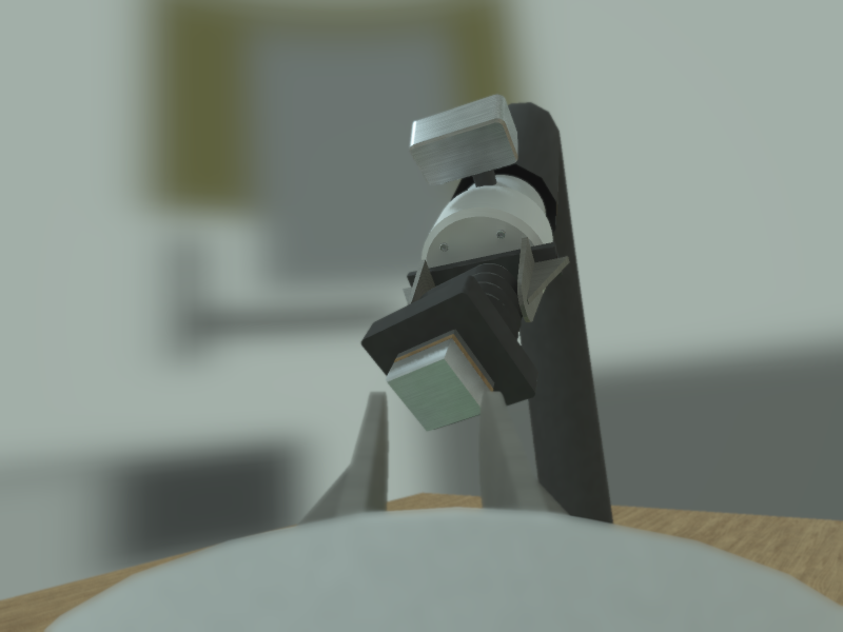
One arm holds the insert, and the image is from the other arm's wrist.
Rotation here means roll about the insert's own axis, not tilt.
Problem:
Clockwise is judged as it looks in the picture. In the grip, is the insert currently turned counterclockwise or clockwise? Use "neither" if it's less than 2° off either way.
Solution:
counterclockwise
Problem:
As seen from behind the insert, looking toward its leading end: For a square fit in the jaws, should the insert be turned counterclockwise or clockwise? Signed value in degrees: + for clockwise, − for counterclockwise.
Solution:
-16
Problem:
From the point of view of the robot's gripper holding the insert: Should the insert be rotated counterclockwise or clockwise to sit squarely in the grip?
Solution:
counterclockwise
